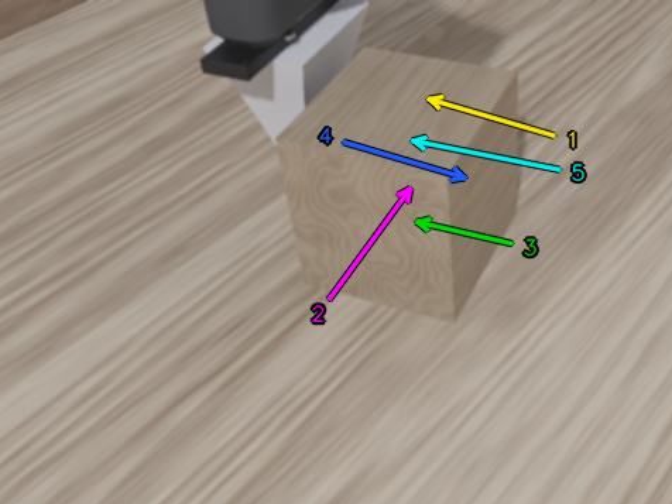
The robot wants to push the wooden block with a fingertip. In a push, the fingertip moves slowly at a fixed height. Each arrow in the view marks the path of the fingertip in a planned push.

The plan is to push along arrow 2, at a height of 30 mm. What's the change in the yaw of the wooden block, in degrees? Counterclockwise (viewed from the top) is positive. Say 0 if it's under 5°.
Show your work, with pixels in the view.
The push goes from [329, 298] to [410, 188].
In the view, it goes mostly up.
The center of mass is at [408, 180]. Projected to the push's height, it's at [408, 187].
The push's line passes through the center of mass.
Pushing up, through the center of mass, slides it with almost no turn.
Answer: 0
